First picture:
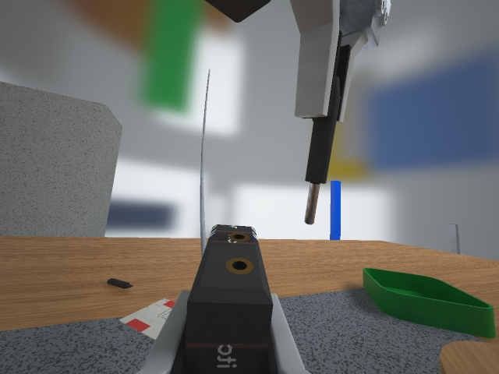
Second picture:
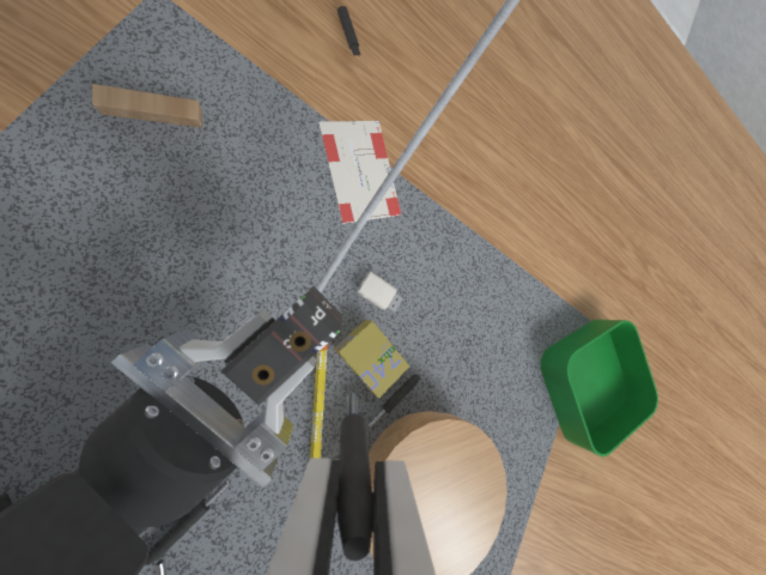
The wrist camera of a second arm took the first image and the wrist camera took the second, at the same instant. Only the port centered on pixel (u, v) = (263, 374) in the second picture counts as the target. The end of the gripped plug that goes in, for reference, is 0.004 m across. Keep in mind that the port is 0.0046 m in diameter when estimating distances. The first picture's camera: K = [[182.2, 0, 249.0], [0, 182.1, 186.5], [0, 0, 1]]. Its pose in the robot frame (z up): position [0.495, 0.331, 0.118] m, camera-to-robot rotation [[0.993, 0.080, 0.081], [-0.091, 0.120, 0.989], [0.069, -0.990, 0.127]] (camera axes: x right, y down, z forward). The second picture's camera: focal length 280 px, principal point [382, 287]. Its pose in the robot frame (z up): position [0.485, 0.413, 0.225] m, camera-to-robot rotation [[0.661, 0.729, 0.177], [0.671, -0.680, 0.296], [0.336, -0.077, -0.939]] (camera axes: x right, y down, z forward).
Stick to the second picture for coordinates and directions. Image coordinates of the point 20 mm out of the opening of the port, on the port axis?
[245, 401]
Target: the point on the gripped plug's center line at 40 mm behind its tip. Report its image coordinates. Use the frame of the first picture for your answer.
[324, 126]
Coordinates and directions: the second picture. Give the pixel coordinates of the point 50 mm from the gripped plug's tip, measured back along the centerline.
[355, 515]
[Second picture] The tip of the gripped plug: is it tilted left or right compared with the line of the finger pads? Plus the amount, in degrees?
left, 4 degrees
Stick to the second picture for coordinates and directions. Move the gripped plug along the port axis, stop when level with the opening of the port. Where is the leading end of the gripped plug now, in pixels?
[351, 388]
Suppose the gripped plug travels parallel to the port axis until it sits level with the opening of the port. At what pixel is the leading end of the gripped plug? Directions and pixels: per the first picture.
[306, 239]
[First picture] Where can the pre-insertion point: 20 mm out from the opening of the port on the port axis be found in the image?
[245, 202]
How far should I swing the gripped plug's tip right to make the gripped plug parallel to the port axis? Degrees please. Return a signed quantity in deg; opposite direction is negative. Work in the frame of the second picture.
0
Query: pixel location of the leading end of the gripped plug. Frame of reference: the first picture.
[308, 223]
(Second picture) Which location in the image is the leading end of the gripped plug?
[352, 397]
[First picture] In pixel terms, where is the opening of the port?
[239, 265]
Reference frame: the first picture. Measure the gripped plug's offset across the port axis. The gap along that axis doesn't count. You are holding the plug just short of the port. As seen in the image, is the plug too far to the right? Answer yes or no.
Yes
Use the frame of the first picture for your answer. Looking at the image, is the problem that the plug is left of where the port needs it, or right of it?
It's right of it.
